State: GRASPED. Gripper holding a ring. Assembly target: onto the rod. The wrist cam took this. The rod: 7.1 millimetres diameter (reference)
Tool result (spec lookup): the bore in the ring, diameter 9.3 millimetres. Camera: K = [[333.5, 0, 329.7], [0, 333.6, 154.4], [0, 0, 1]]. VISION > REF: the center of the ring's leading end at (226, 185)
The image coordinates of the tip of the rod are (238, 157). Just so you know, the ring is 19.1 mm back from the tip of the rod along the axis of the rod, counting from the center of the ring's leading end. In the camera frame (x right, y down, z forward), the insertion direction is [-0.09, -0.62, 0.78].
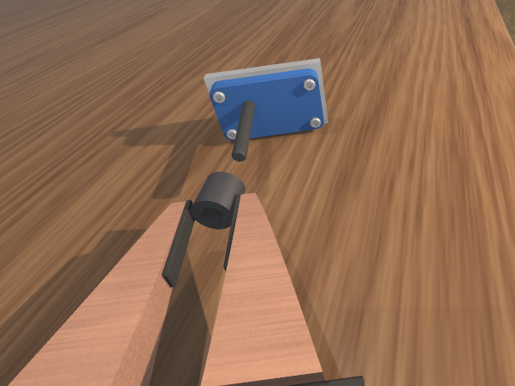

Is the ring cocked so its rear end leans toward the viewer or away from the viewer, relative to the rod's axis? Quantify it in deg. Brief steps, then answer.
Leading end at (226, 185)
10 mm back along its center line: (218, 203)
If it were straight, that would be at (222, 202)
The difference has a component of 1.3 px away from the viewer
At about 1.71 px/mm, that's 1.3 / 1.71 = 0.8 mm
Its rear end leans asin(0.8 / 10) = 5° that way, so its leading end points toward the viewer
=> Away, 5 degrees
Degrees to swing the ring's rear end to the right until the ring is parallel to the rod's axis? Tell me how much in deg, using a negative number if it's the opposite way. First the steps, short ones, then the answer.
Leading end at (226, 185)
10 mm back along its center line: (218, 203)
If it were straight, that would be at (222, 202)
The difference has a component of 4.2 px to the left
At about 2.58 px/mm, that's 4.2 / 2.58 = 1.6 mm
Its rear end leans asin(1.6 / 10) = 9° that way, so its leading end points to the right
=> +9
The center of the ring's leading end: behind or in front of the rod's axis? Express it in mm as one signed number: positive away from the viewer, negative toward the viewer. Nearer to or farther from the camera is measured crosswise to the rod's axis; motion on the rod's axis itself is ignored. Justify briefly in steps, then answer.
Leading end at (226, 185), rod at (238, 157)
Gap along the axis ≈ 19.1 mm
Pushed straight on, it lands at (232, 157)
Its miss has a component of 1.8 px away from the viewer
Scale that way ≈ 1.63 px/mm
Offset = 1.8 / 1.63 = 1.1 mm
=> +1.1
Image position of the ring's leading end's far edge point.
(223, 198)
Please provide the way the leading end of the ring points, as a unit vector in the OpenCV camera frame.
[0.09, -0.63, 0.77]
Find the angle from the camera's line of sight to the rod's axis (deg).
39 degrees
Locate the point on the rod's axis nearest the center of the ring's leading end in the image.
(233, 185)
